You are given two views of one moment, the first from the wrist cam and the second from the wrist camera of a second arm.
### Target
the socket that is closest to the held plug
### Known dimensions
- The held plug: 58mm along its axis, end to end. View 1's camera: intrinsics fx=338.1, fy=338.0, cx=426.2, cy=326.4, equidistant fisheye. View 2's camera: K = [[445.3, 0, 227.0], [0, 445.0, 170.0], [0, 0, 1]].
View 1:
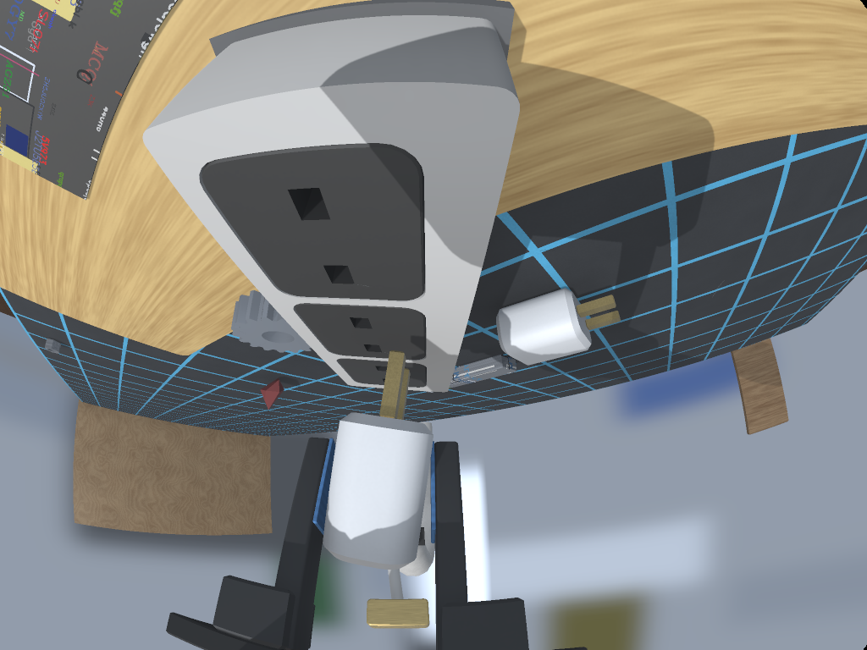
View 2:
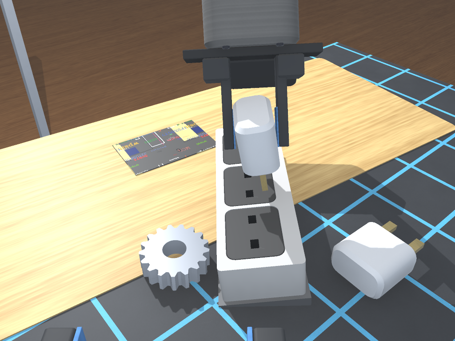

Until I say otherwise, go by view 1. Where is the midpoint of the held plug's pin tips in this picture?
(401, 362)
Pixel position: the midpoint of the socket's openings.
(367, 337)
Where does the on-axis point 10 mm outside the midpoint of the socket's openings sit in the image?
(363, 368)
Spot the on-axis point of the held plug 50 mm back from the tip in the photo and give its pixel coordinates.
(378, 522)
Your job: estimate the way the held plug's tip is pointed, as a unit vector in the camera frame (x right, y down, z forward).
[0.13, -0.94, 0.32]
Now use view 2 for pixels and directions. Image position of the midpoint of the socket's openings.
(248, 183)
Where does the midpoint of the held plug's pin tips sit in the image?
(263, 177)
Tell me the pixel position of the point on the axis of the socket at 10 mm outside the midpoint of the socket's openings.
(247, 173)
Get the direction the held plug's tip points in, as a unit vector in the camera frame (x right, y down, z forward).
[0.18, 0.74, 0.65]
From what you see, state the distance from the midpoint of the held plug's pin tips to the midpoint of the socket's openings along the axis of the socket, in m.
0.0066 m
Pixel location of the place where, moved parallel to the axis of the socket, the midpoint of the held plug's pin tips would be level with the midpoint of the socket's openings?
(263, 184)
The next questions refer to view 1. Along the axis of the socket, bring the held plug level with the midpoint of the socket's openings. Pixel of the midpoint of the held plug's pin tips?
(403, 342)
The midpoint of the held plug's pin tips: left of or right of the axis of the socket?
Right
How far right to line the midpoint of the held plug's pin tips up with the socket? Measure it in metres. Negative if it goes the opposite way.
-0.0113
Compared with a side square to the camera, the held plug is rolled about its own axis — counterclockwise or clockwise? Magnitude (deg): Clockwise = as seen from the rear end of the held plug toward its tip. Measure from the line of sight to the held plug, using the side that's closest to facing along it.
Counterclockwise, 7 deg
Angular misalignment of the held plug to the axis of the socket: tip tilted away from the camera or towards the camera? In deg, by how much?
Towards, 4 deg
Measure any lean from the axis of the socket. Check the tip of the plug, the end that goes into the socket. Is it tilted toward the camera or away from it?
Toward the camera
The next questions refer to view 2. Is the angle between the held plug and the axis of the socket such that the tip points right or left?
Right
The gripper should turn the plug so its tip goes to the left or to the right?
So the tip goes to the left.
